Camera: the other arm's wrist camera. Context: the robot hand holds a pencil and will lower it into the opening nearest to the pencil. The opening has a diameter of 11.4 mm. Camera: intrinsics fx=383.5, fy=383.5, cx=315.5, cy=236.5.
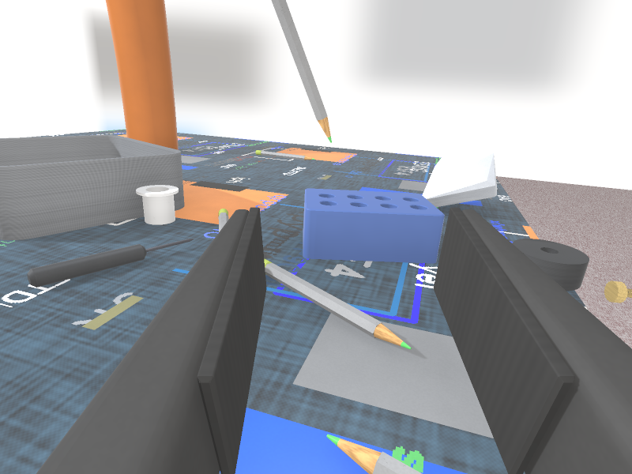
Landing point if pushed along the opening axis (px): (327, 204)
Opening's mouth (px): (328, 203)

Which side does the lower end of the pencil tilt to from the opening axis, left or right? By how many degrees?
Right, 23°

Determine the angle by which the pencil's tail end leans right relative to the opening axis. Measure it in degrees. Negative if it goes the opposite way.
-23
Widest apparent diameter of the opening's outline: 17 px
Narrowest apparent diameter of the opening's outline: 4 px
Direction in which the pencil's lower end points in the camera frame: [0.35, 0.76, 0.55]
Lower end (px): (331, 142)
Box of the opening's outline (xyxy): [320, 200, 337, 205]
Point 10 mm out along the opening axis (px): (329, 188)
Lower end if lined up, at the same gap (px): (332, 142)

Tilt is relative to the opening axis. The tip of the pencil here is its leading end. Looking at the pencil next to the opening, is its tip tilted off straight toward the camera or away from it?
Its tip is tilted off away from the camera.

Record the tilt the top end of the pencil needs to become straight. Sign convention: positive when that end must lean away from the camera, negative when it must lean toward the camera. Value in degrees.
17°

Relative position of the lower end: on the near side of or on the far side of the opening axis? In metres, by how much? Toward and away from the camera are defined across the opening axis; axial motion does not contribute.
Hard to tell from this view: somewhere between 0.0090 m to the near side and 0.0020 m to the far side. I'd look again from closer, or from another side.
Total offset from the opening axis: 0.0029 m
